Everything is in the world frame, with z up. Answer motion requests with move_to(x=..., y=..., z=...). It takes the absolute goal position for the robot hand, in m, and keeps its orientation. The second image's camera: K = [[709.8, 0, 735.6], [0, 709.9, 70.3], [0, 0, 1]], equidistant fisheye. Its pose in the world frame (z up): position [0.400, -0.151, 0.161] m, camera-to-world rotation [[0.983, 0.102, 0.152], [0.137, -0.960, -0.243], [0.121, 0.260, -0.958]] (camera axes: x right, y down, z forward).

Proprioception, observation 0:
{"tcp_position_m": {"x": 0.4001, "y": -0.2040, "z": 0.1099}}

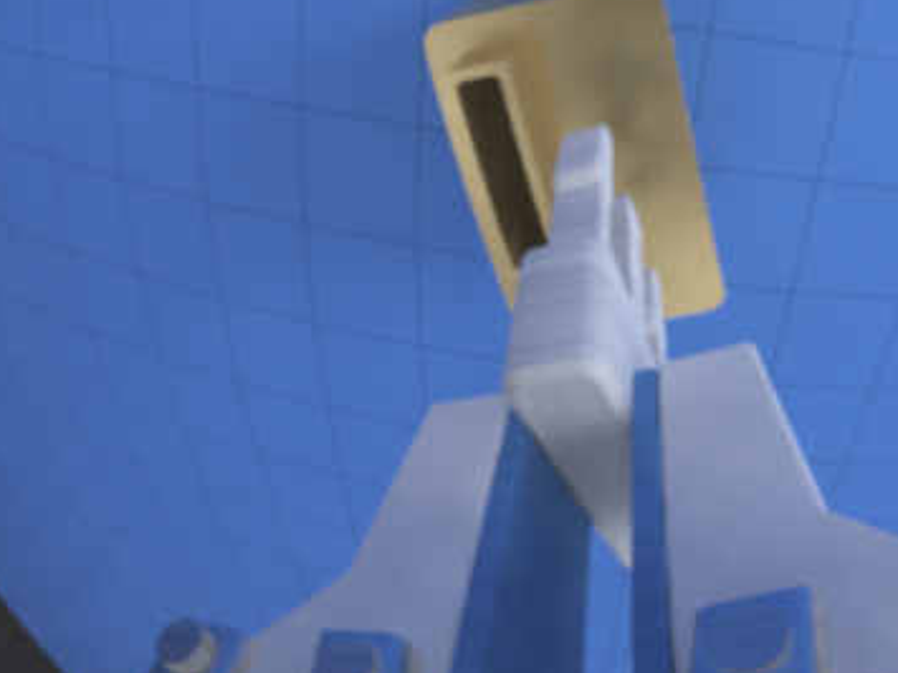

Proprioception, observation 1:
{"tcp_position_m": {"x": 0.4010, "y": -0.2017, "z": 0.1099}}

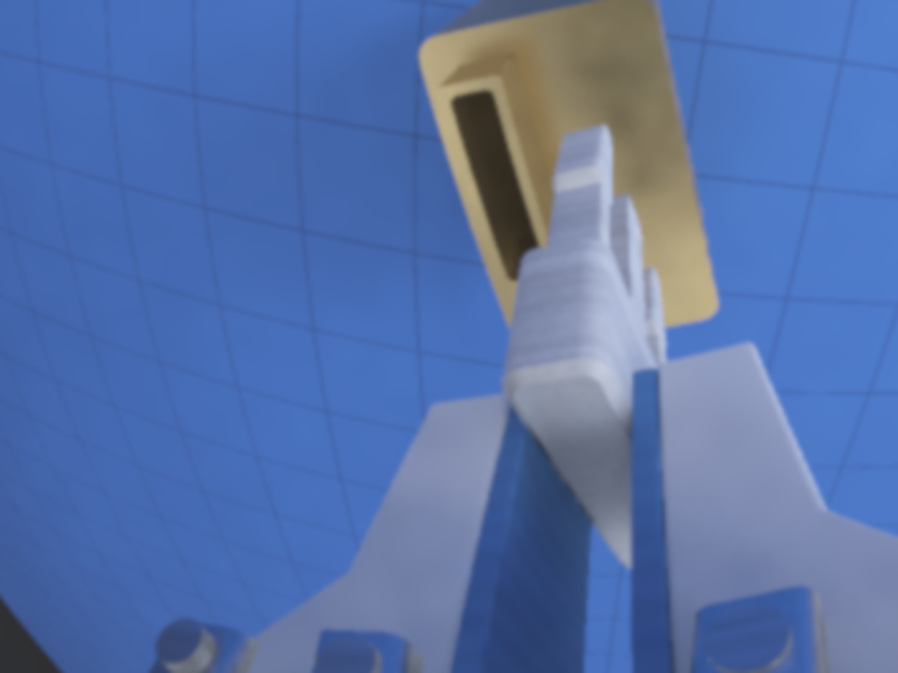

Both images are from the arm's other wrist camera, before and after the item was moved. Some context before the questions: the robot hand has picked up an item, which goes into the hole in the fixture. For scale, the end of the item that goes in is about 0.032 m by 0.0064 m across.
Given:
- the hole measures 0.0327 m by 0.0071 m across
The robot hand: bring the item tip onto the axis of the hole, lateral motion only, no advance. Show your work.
Now at {"x": 0.4010, "y": -0.2017, "z": 0.1099}
Move by {"x": -0.0181, "y": -0.0015, "z": 0.0000}
x: 0.4010 - 0.0181 = 0.3829
y: -0.2017 - 0.0015 = -0.2032
z: 0.1099 + 0.0000 = 0.1099
Final answer: move_to(x=0.3829, y=-0.2032, z=0.1099)
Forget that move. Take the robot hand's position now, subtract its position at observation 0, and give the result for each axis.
{"x": 0.0009, "y": 0.0023, "z": 0.0000}
